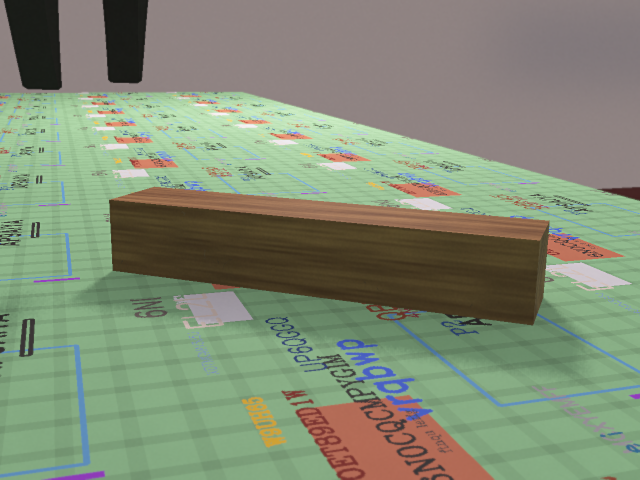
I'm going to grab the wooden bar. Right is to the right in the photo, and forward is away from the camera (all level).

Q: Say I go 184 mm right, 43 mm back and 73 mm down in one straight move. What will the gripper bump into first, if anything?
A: The wooden bar
